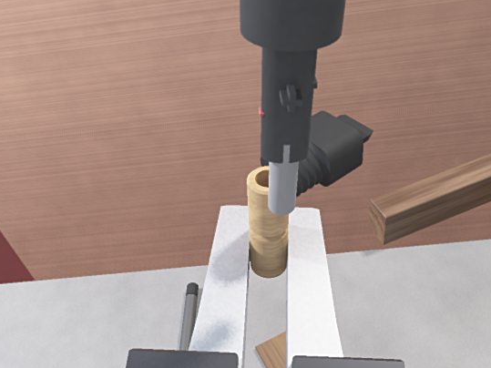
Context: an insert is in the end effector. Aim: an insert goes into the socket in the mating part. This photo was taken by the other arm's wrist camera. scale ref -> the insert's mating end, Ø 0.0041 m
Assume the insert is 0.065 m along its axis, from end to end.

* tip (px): (281, 206)
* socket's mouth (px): (268, 178)
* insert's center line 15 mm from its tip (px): (285, 121)
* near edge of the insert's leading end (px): (281, 215)
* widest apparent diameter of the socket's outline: 27 px
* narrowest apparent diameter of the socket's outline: 18 px
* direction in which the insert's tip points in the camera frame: [0.00, 0.74, 0.67]
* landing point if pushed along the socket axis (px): (281, 221)
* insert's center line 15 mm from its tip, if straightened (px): (283, 123)
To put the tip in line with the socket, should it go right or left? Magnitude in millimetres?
2.1 mm left
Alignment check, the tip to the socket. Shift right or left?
left
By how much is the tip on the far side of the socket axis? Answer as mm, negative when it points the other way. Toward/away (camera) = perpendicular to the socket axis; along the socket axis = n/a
-10.1
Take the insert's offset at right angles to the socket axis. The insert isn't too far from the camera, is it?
No, it isn't.
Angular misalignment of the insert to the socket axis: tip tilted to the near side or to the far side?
near side
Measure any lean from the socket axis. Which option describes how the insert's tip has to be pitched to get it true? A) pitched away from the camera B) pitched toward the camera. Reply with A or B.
A
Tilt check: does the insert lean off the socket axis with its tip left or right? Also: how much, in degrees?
1 degree left
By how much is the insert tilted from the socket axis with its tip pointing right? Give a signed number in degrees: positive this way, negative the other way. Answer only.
-1
